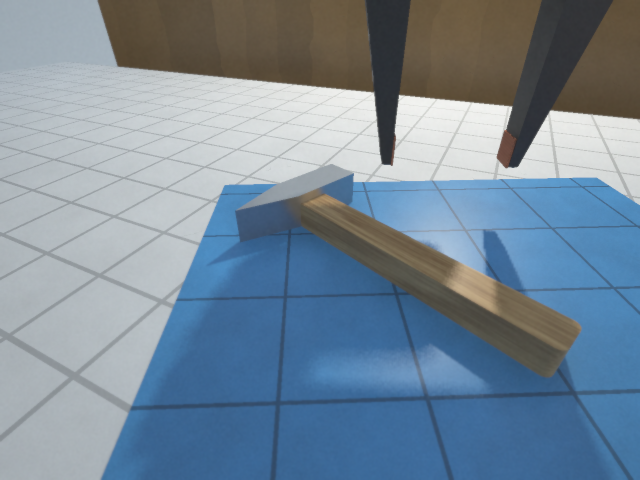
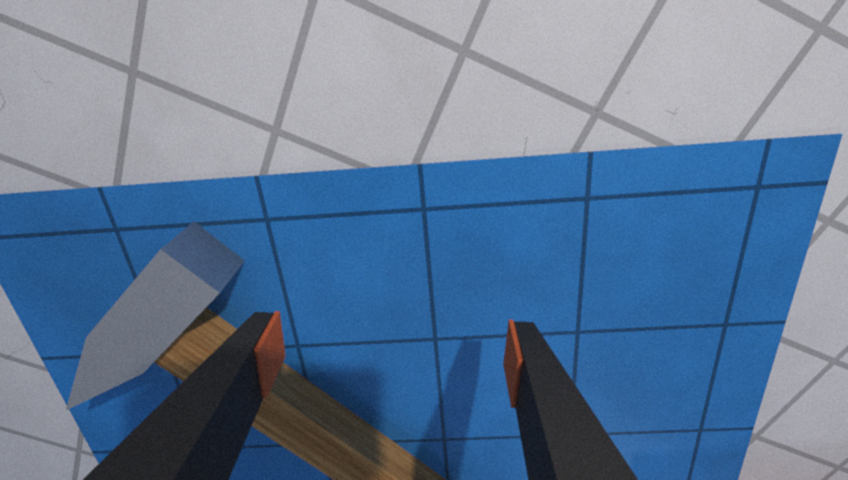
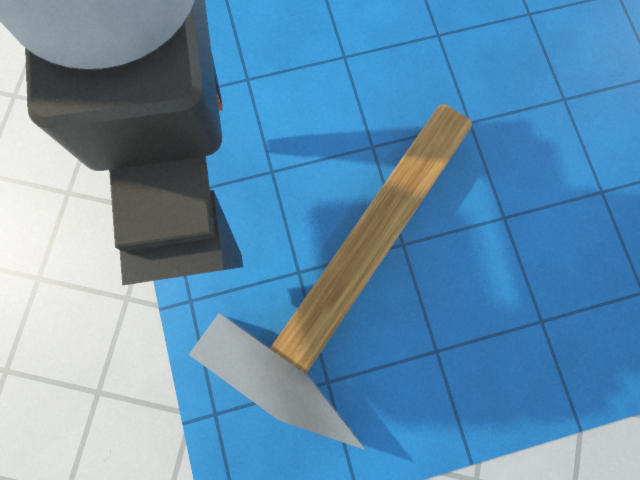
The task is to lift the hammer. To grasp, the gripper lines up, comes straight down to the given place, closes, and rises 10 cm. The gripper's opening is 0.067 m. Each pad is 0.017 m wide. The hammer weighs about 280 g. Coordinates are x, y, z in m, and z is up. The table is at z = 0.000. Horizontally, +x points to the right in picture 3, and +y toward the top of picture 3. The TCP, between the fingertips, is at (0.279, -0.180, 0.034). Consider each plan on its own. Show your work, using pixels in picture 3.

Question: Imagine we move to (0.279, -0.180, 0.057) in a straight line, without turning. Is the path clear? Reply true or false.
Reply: Path of the gripper's tip: (213, 181) to (202, 162)
Height above the table: 0.034 m to 0.057 m
Nothing is in the way.
Answer: true

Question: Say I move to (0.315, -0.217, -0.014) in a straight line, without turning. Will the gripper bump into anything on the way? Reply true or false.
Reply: Path of the gripper's tip: (213, 181) to (295, 278)
Height above the table: 0.034 m to -0.014 m
After 0.038 m, a finger hits the hammer at (291, 319).
Answer: true

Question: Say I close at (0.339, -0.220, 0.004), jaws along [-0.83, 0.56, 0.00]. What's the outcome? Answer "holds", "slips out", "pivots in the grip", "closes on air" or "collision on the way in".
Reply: Open fingertips: (288, 241) and (402, 318)
Their height above the table: 0.004 m
Way in: clear.
The fingers overlap it by 0.012 m from their tips.
Width at the pads: 0.019 m
Once gripped, the pads press on it head-on.
Weight: about 280 g
Center of mass: (280, 361), 0.049 m horizontally from the middle of where it's gripped
The pads can hold that.
Answer: holds
